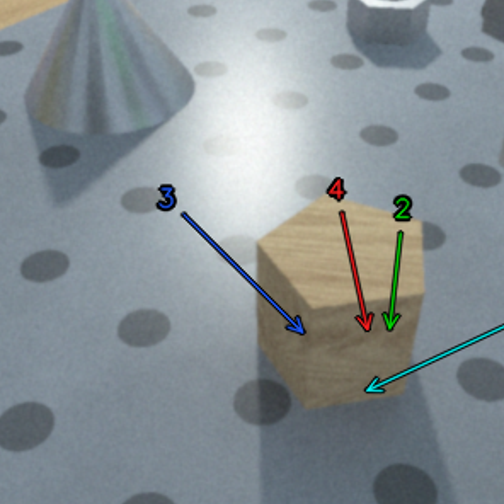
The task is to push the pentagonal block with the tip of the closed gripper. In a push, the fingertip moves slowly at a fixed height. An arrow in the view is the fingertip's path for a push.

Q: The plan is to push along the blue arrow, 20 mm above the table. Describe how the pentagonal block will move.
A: It slides, and turns counterclockwise by about 45° (seen from above).
